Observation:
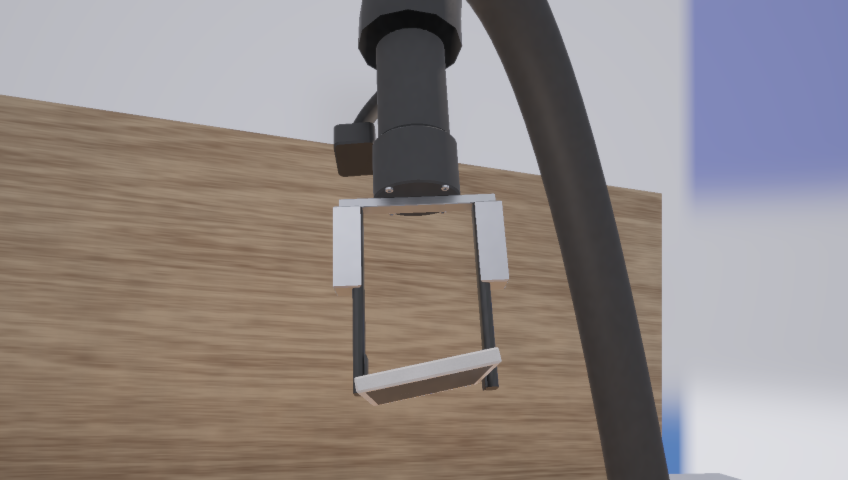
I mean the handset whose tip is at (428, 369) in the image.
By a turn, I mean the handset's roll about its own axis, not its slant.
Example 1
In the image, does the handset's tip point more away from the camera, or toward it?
Toward

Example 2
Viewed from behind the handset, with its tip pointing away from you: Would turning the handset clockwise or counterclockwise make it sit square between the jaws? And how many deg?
Counterclockwise, 9 degrees
